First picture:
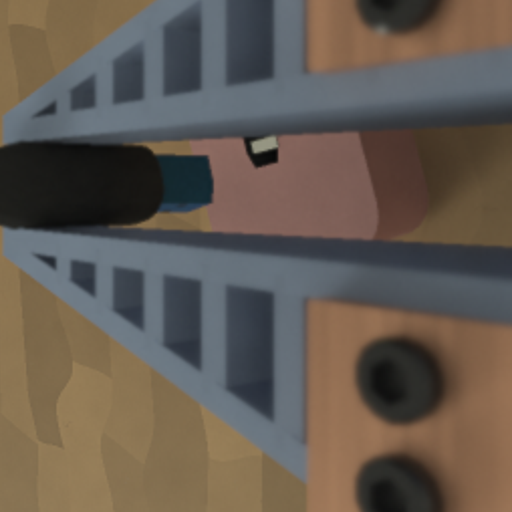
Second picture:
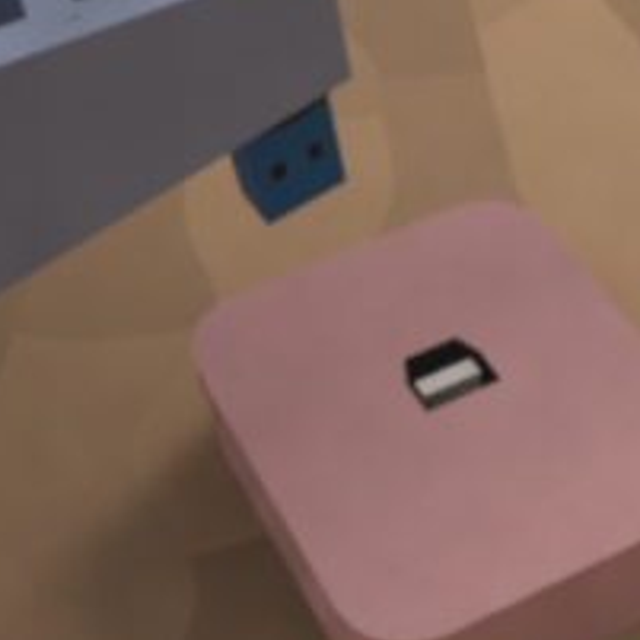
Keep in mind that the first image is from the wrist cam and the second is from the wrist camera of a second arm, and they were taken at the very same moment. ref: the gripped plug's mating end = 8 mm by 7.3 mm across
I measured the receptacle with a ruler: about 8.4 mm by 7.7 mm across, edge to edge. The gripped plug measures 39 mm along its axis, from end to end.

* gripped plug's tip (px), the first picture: (196, 185)
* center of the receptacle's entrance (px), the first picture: (261, 145)
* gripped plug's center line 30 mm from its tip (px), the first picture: (37, 185)
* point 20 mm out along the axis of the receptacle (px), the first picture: (179, 163)
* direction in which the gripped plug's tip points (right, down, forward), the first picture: [0.81, 0.00, 0.58]
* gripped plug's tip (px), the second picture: (286, 178)
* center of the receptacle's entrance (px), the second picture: (446, 371)
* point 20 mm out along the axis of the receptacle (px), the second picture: (426, 221)
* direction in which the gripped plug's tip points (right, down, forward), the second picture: [0.02, 0.44, 0.90]
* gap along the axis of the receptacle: 26.6 mm
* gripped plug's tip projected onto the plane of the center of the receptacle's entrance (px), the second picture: (332, 385)
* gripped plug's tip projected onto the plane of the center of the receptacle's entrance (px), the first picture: (310, 157)
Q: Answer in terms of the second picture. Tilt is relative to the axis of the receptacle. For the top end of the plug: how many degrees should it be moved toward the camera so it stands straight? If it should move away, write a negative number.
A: -11°
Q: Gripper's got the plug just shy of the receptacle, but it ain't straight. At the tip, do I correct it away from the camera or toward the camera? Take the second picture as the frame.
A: Toward
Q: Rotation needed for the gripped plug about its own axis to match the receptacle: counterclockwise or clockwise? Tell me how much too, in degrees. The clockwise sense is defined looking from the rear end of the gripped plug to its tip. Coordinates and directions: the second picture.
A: clockwise, 6 deg
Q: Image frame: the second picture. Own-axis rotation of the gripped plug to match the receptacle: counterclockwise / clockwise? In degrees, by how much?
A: clockwise, 6 deg
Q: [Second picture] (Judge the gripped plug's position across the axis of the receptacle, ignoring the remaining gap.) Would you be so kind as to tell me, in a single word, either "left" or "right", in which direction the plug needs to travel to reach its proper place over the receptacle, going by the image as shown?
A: right
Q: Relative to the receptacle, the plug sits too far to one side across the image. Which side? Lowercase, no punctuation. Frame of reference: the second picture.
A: left
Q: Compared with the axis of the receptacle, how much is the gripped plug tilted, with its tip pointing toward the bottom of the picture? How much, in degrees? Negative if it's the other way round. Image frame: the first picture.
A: 10
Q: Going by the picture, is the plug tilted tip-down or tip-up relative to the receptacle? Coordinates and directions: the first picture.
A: tip-down
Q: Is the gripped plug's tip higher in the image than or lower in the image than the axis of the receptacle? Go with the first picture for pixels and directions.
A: lower
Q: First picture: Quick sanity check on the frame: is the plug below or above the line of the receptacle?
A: Below
